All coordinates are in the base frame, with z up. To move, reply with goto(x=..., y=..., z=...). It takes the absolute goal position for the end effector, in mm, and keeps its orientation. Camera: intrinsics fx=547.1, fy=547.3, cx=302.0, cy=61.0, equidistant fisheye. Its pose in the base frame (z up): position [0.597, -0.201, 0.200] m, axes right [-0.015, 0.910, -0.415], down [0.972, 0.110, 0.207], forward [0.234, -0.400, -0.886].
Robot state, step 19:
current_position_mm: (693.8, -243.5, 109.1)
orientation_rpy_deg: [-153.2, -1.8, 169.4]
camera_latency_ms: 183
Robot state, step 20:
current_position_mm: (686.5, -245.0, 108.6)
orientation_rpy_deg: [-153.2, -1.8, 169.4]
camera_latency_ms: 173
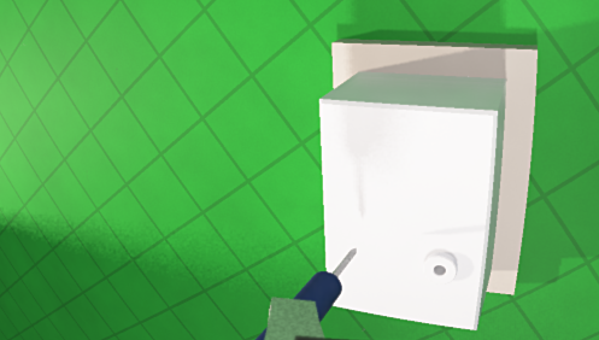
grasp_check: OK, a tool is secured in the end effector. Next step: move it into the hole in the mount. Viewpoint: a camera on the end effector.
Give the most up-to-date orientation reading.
[-153.2, -1.8, 169.4]

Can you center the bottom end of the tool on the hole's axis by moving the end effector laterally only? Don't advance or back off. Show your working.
Now at (686.5, -245.0, 108.6)
Move by (6.5, 27.4, 0.0)
x: 686.5 + 6.5 = 693.0
y: -245.0 + 27.4 = -217.6
z: 108.6 + 0.0 = 108.6
Answer: goto(x=693.0, y=-217.6, z=108.6)
